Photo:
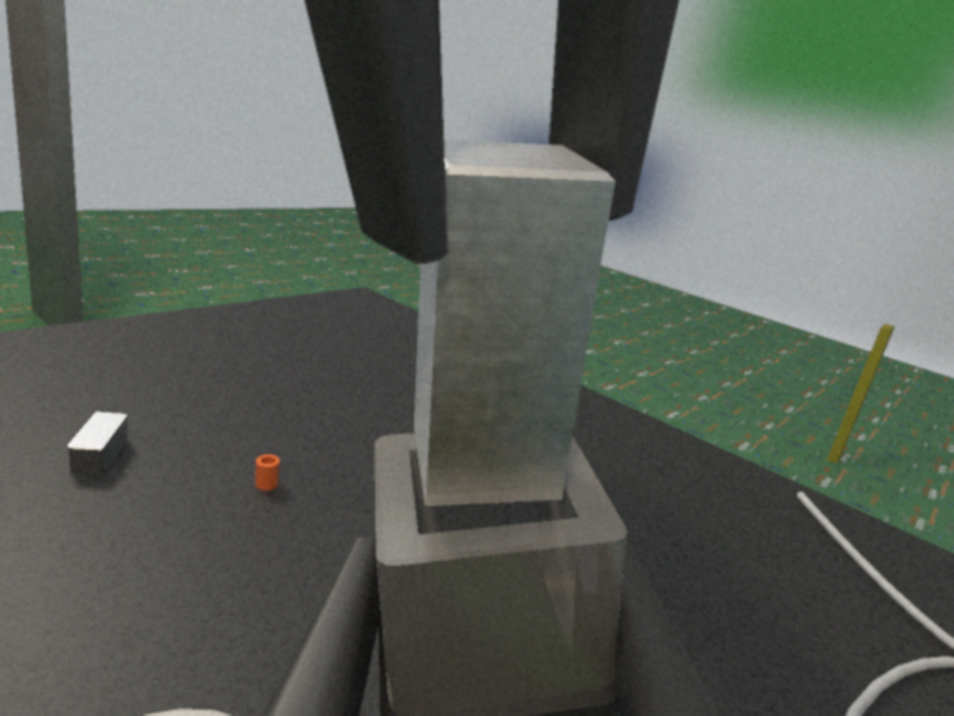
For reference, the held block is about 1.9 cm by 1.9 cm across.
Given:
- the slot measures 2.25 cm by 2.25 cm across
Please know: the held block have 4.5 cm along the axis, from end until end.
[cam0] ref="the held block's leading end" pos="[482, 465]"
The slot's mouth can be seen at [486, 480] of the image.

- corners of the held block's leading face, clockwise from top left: [419, 434], [525, 431], [554, 500], [430, 506]
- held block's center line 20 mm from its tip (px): [494, 345]
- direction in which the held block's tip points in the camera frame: [-0.08, 0.89, 0.44]
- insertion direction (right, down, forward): [0.01, 0.92, 0.38]
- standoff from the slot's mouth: 3.2 mm
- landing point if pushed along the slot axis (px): [482, 483]
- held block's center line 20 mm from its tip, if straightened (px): [481, 341]
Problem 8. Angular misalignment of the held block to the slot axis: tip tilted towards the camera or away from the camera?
away
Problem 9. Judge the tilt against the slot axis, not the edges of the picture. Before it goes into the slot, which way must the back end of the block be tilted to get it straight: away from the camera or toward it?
The back end must be tilted 4° away from the camera.
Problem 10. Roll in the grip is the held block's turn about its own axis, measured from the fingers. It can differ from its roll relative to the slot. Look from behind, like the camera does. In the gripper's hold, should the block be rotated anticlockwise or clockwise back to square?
It should be rotated anticlockwise by 26 degrees.
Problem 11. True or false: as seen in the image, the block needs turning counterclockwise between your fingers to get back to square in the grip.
True
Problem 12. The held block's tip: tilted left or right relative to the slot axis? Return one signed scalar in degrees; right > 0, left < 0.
-5
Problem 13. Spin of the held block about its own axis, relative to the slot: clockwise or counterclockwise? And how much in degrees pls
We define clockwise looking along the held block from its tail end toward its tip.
1° counterclockwise
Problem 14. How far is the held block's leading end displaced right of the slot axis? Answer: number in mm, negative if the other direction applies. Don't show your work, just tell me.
-0.6
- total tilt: 6°
